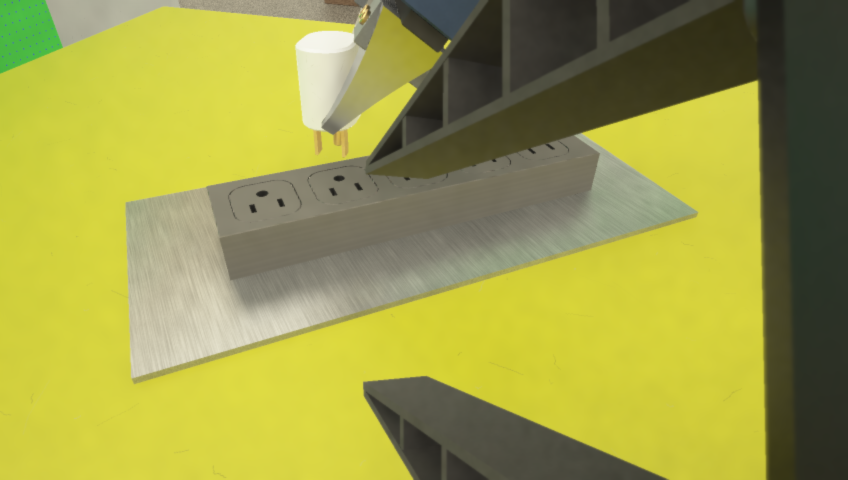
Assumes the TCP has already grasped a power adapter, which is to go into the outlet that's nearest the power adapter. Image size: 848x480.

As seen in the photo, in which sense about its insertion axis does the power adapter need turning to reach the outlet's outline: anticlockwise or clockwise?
anticlockwise
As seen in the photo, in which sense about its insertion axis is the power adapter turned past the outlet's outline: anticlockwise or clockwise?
clockwise
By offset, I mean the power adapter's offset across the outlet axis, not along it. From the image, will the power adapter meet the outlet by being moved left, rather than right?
No
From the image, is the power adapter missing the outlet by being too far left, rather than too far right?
Yes
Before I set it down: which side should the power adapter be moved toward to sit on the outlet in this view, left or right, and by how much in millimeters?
Right, 2.2 millimeters
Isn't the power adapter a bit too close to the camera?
No
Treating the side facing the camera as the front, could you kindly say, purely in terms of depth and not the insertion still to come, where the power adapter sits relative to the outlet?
Behind it
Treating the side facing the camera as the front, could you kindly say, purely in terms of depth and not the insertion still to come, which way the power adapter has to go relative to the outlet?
Toward the front
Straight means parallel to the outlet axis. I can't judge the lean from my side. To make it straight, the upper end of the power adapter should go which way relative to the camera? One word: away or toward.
toward
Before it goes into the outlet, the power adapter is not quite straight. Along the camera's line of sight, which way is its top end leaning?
Away from the camera
